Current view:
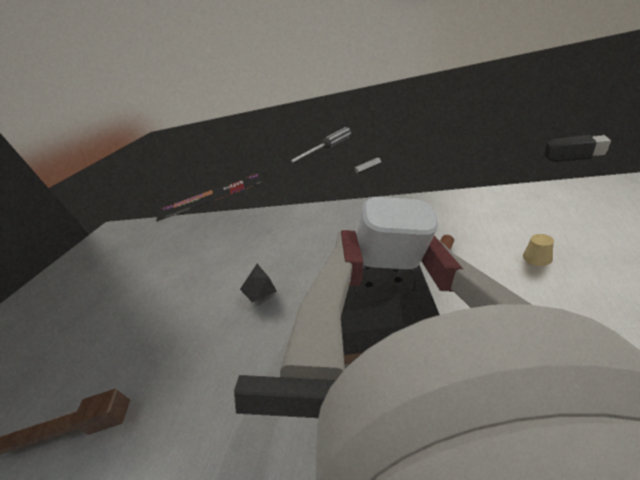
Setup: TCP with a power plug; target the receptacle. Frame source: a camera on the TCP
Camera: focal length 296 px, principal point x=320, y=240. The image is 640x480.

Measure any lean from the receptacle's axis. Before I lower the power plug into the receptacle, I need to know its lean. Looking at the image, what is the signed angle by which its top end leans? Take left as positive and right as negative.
-17°
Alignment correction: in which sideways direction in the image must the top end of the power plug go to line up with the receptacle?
Left
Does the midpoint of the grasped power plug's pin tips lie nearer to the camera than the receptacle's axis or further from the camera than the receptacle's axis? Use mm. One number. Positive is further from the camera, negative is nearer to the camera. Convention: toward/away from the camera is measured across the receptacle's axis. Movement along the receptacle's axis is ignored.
3.7
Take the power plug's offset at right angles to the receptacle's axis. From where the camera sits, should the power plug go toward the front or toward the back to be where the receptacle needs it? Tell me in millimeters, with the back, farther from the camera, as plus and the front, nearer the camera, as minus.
-3.7 mm
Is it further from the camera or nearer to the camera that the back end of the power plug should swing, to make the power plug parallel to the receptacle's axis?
Further
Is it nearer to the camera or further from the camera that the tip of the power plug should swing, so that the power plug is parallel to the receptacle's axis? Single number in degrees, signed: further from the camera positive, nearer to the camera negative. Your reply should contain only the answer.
-12
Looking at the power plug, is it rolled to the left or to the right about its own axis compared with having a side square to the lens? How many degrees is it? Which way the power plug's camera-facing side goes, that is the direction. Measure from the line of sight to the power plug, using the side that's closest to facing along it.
Right, 21 deg
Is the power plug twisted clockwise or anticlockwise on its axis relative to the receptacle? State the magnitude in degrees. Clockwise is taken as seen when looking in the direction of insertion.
Clockwise, 4 deg
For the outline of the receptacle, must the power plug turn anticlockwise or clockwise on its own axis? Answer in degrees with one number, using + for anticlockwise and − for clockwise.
4
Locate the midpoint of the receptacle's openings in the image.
x=383, y=281
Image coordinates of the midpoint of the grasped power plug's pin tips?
x=380, y=268
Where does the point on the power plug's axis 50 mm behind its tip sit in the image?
x=400, y=213
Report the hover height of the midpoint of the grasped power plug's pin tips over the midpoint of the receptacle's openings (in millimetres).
8.3 mm
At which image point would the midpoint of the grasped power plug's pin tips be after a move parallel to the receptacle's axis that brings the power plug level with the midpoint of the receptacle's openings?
x=382, y=277
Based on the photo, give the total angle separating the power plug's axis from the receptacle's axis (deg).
20 deg
